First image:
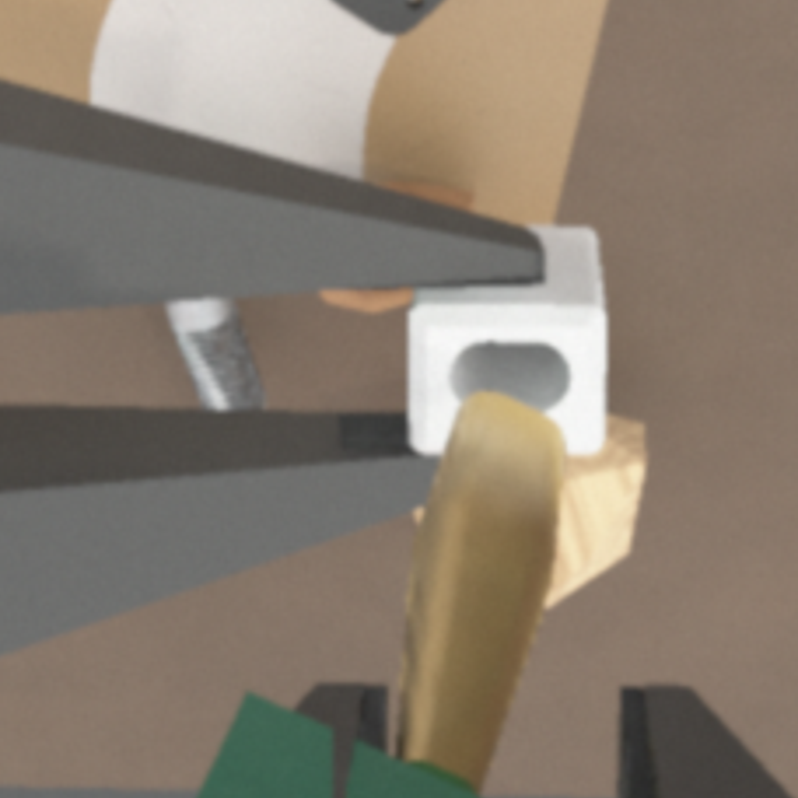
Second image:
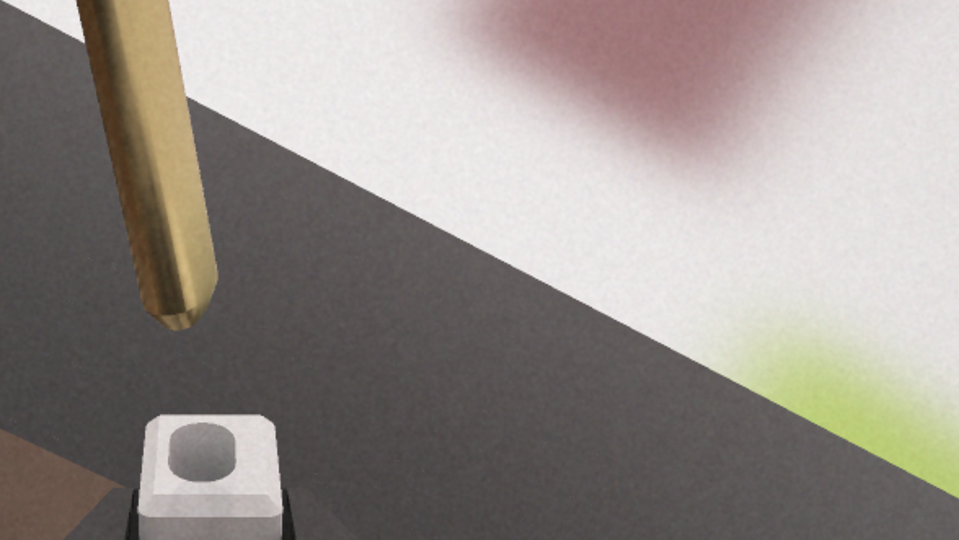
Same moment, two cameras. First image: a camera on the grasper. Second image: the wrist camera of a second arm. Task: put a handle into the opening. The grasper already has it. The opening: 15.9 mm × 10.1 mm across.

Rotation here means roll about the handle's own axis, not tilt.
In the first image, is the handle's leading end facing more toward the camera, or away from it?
away

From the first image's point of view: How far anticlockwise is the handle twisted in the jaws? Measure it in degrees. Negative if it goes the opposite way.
-24.6

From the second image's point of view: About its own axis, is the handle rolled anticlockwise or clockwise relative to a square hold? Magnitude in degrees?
clockwise, 24.6°
